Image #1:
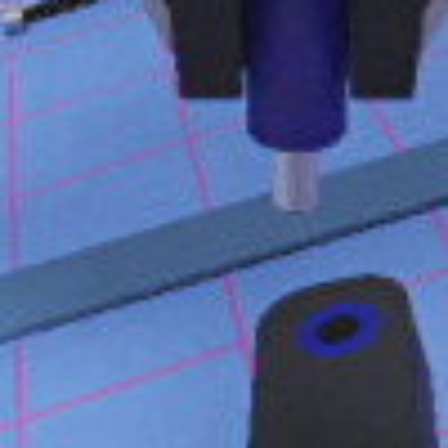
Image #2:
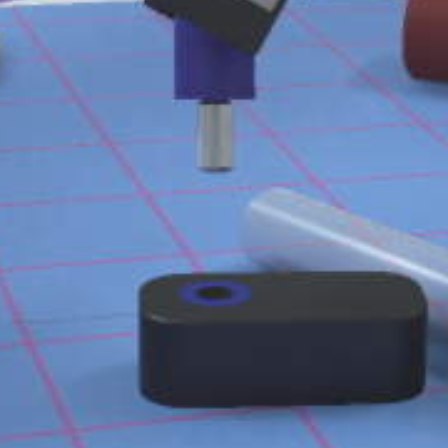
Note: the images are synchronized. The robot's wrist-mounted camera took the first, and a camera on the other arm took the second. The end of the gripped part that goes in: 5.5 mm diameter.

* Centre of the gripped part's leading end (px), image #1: [296, 205]
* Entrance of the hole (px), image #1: [337, 329]
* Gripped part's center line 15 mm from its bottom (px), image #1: [296, 98]
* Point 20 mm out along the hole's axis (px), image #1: [295, 203]
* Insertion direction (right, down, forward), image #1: [0.25, 0.85, 0.45]
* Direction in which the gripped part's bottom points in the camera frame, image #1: [-0.02, 0.89, 0.46]
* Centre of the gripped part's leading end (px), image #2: [215, 172]
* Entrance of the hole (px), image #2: [214, 293]
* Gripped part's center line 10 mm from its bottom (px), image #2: [215, 106]
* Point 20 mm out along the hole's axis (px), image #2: [215, 170]
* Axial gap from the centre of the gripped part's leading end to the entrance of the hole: 20 mm
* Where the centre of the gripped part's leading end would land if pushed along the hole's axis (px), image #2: [215, 293]
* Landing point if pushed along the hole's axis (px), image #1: [337, 329]
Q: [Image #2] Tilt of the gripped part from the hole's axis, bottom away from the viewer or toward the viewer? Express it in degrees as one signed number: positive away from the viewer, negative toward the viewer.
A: -16
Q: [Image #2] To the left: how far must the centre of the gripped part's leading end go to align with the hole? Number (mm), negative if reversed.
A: 0
